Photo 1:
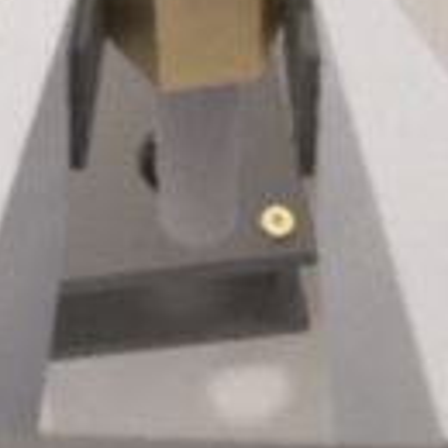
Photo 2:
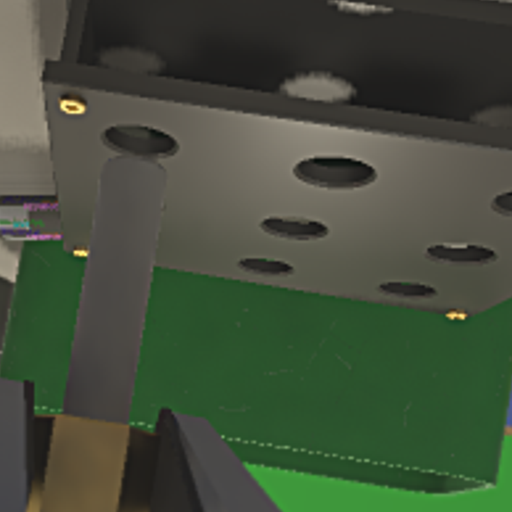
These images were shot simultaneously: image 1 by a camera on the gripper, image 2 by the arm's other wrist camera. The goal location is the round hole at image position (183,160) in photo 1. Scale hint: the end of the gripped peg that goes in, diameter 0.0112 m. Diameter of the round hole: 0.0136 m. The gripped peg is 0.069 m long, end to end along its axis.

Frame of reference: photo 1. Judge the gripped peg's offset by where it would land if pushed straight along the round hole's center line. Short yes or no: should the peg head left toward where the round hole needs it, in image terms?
Yes

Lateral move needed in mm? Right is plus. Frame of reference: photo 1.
-2.4 mm

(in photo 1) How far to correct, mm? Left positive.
2.4 mm

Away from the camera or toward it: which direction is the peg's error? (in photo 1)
Toward the camera.
